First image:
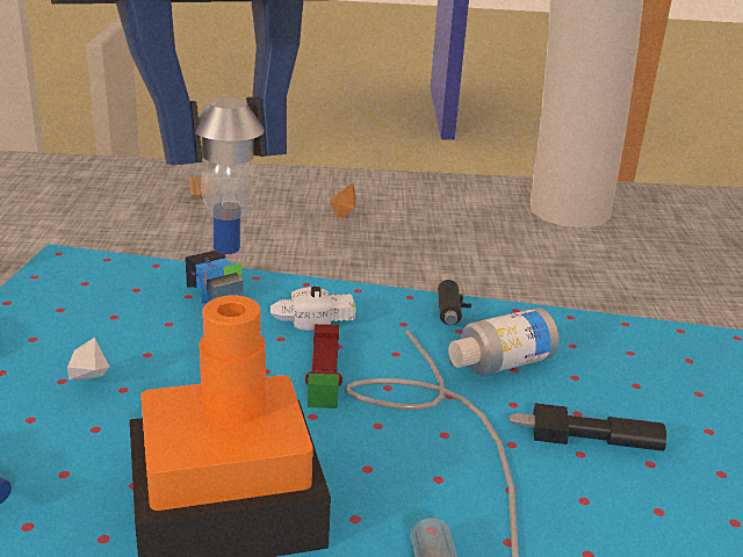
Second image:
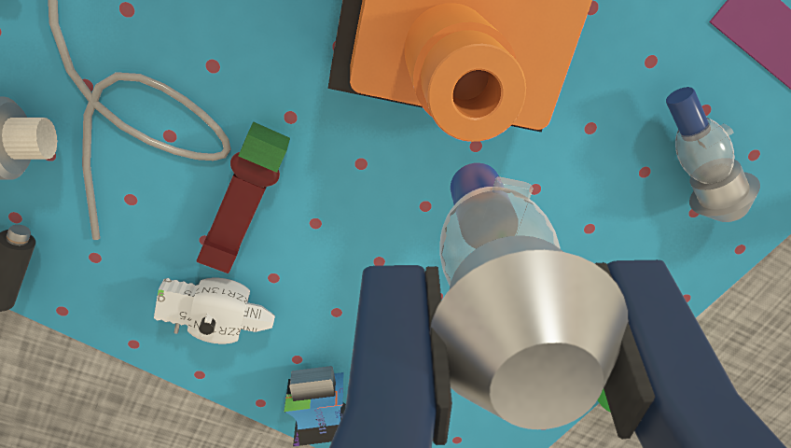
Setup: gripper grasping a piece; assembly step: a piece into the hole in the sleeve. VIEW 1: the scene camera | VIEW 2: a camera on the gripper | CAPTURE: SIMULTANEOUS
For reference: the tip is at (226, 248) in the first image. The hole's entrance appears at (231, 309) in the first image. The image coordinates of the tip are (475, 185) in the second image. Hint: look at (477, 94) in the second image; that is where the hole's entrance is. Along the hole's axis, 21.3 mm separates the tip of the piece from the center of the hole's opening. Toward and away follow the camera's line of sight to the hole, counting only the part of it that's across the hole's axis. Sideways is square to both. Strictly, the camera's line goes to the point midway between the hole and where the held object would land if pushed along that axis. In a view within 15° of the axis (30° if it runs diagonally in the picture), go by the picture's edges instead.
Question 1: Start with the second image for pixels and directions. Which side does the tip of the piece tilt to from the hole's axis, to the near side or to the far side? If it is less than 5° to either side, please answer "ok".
ok
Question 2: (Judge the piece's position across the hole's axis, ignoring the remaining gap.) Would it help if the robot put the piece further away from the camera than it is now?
No
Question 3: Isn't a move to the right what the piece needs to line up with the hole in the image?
Yes
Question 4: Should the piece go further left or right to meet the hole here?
right
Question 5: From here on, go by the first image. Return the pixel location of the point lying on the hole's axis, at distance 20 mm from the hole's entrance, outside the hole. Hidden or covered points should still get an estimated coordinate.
(230, 267)
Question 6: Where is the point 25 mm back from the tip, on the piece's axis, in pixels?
(227, 194)
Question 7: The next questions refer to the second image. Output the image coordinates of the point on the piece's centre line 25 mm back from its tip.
(494, 240)
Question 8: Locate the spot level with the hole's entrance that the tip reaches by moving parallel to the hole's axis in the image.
(460, 150)
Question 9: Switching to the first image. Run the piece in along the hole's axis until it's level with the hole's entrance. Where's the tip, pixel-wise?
(227, 292)
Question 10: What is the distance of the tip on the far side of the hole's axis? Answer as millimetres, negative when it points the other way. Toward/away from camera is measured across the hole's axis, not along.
15
